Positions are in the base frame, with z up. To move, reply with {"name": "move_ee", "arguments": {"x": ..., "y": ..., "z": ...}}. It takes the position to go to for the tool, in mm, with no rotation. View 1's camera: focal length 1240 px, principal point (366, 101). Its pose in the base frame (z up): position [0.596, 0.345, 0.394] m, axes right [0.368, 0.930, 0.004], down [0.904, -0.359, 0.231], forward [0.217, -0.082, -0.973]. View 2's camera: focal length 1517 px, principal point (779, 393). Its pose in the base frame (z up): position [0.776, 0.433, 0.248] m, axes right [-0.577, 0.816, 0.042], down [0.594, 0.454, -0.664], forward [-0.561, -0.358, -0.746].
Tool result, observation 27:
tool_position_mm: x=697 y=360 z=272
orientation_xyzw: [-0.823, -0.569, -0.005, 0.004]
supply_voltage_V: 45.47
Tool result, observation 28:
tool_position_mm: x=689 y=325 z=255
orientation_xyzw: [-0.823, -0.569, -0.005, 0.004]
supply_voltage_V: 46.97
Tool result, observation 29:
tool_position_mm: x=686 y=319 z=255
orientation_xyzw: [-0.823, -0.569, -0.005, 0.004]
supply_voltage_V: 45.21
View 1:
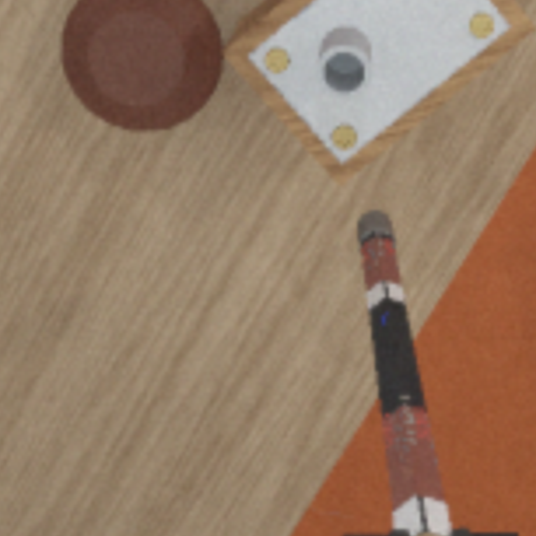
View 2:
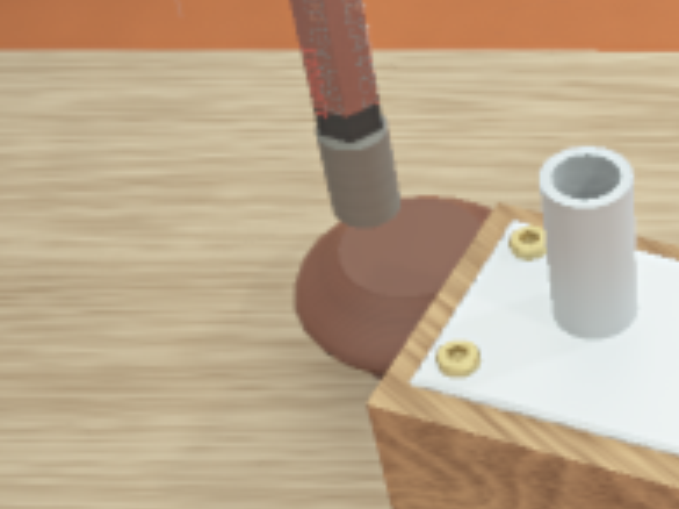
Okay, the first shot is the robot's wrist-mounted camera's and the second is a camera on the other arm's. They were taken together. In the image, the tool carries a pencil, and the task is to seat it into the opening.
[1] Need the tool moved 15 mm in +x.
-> {"name": "move_ee", "arguments": {"x": 701, "y": 319, "z": 255}}
